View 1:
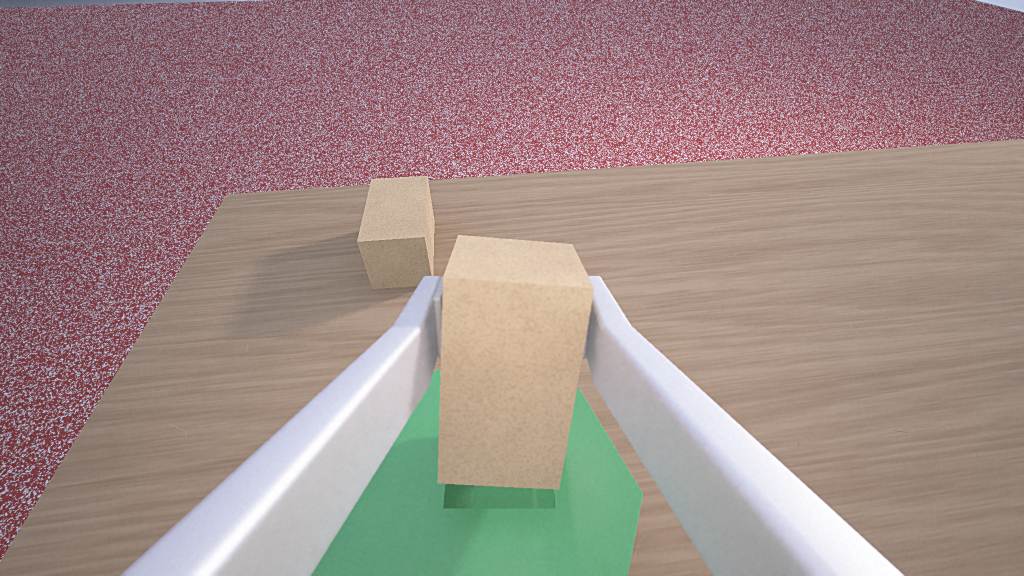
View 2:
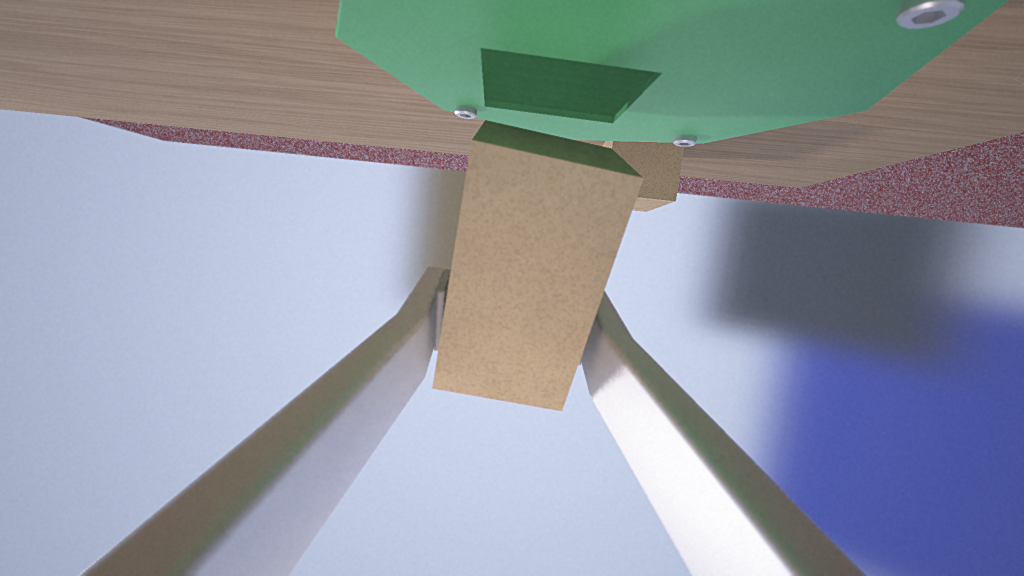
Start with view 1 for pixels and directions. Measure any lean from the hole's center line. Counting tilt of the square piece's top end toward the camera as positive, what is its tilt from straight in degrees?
-21°
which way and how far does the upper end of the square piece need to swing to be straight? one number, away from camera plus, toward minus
-21°
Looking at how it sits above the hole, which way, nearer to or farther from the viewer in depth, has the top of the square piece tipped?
Away from the viewer
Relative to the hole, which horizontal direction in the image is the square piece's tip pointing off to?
Left
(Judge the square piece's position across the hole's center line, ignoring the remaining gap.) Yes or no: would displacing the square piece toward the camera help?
No
